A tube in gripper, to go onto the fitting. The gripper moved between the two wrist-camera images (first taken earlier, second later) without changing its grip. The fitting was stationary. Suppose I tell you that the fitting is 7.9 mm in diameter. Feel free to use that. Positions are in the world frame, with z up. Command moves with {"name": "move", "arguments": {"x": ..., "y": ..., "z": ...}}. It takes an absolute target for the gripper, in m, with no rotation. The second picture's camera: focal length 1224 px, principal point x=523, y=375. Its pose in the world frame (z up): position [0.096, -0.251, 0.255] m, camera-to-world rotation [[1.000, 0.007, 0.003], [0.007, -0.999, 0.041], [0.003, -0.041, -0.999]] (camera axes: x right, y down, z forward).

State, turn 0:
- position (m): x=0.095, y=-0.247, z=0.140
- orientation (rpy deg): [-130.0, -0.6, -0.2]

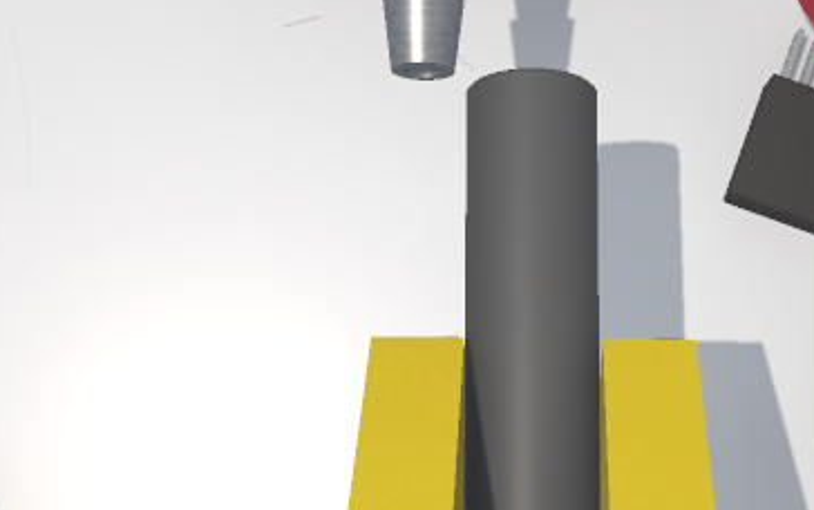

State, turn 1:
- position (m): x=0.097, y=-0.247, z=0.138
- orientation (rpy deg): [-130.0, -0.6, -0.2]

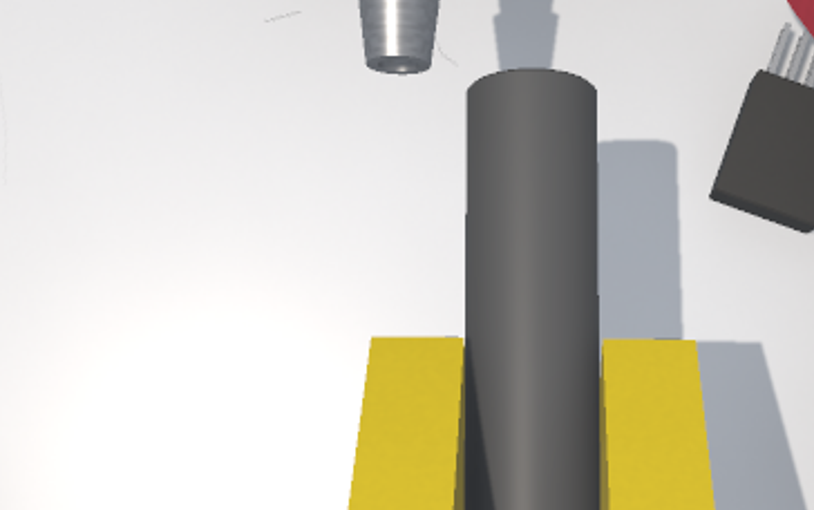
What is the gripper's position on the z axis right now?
0.138 m
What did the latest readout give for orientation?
[-130.0, -0.6, -0.2]
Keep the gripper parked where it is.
{"name": "move", "arguments": {"x": 0.097, "y": -0.247, "z": 0.138}}
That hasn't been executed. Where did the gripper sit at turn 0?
x=0.095, y=-0.247, z=0.140
